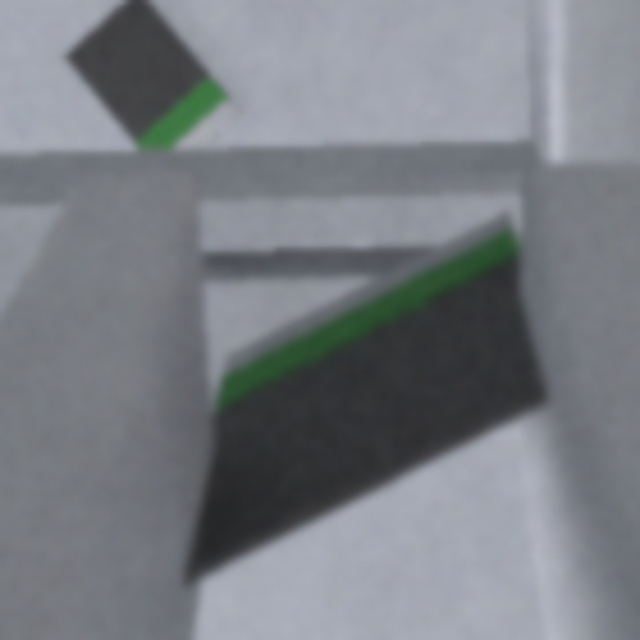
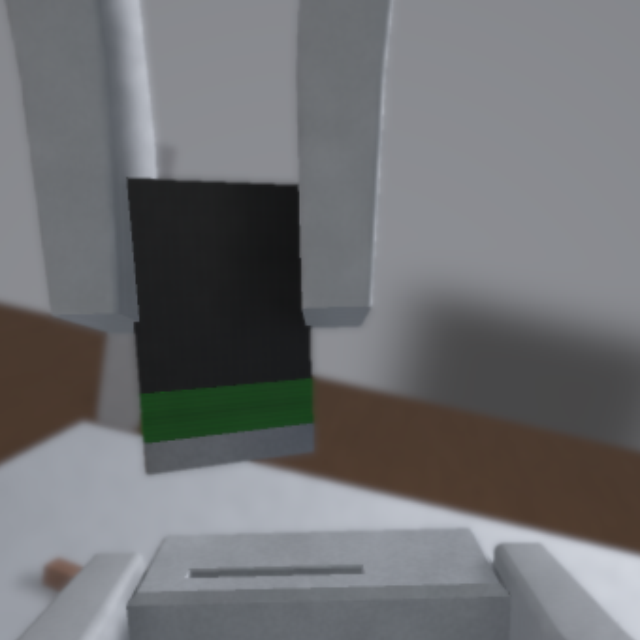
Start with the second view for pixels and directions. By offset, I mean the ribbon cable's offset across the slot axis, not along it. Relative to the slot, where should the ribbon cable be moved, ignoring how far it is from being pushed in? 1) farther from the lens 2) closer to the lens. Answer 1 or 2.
1
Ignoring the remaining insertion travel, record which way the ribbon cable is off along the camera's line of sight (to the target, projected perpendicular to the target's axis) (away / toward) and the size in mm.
Toward, 1.7 mm
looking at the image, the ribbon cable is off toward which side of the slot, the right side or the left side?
the left side
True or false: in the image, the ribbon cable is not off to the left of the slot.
False
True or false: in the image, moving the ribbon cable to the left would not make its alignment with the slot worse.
False
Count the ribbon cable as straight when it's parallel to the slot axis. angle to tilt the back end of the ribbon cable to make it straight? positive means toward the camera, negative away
+2°
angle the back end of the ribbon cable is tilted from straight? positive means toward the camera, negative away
-2°
